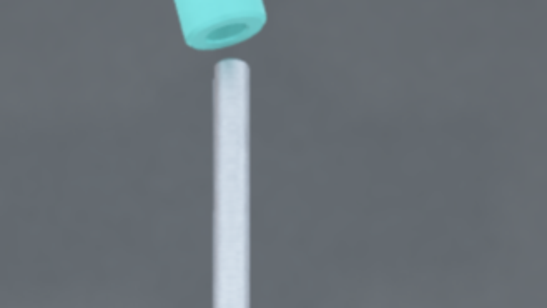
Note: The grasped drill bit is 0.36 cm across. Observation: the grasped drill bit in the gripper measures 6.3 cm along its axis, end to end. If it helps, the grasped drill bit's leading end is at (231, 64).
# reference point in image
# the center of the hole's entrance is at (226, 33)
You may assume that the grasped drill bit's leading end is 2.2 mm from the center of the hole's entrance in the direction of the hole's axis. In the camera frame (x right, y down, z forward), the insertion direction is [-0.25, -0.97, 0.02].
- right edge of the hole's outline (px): (246, 27)
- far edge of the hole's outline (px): (228, 40)
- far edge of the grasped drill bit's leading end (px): (232, 73)
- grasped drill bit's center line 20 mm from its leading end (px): (231, 251)
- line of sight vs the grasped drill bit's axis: 63°
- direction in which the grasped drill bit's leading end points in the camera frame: [0.01, -0.98, 0.17]
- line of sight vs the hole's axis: 71°
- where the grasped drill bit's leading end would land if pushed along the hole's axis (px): (226, 44)
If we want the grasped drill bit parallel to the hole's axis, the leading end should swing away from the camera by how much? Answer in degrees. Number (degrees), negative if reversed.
-11
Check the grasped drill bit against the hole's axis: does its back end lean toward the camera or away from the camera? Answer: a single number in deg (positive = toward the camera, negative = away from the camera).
11
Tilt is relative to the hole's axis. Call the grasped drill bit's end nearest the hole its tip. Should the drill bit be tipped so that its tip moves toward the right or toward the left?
Its tip should move toward the left.
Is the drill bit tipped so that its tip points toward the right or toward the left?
Its tip points toward the right.
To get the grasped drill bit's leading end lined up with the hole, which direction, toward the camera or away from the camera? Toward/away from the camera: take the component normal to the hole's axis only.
toward
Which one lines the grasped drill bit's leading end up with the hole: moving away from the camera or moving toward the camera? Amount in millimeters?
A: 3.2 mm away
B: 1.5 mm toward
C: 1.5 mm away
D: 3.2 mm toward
D
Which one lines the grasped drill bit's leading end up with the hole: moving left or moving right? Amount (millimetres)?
right, 0.4 mm
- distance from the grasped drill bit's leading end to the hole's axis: 3.2 mm
